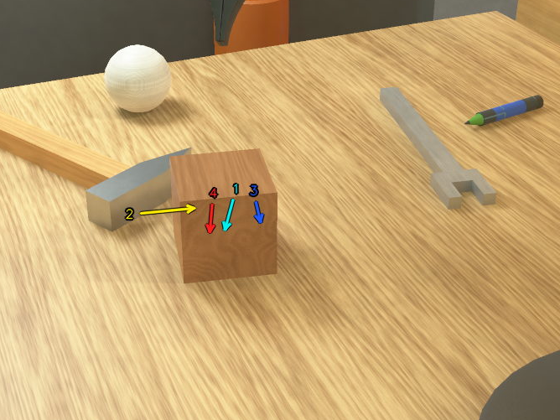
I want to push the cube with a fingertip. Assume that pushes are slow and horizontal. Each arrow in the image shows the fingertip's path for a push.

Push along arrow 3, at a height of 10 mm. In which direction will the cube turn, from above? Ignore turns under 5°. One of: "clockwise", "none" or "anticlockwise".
clockwise
